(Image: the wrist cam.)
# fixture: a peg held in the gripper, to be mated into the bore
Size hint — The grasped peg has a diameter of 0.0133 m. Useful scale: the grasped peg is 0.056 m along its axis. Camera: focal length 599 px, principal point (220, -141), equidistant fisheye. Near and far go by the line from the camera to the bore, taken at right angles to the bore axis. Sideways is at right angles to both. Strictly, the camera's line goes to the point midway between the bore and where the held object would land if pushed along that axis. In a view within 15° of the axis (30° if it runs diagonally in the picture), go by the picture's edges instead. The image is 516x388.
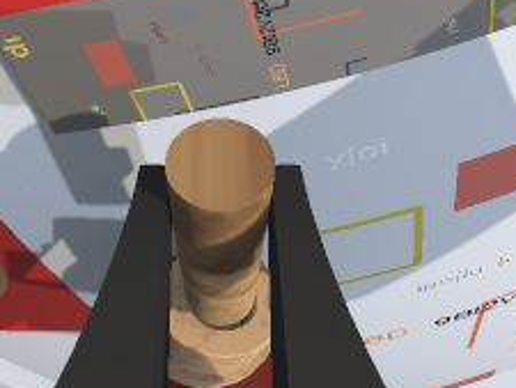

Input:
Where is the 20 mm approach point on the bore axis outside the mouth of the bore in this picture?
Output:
(243, 259)
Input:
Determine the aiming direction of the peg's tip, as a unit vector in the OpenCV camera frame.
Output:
[0.00, 0.85, 0.52]
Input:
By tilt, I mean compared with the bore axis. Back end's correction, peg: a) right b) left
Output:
a
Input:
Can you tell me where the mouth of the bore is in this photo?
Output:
(221, 299)
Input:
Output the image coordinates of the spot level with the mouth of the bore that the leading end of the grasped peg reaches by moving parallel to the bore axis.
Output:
(211, 310)
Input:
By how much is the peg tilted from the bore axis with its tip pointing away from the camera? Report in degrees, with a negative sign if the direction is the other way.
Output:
11
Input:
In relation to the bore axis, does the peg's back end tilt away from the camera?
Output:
no
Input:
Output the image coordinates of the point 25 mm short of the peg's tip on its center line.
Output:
(220, 252)
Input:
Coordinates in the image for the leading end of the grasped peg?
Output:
(220, 295)
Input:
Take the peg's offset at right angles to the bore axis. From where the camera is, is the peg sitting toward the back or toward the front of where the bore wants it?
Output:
front
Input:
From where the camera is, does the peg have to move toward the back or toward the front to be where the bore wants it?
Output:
back
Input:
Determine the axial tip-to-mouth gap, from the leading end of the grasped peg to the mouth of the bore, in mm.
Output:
9
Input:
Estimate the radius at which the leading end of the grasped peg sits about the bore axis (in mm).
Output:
4
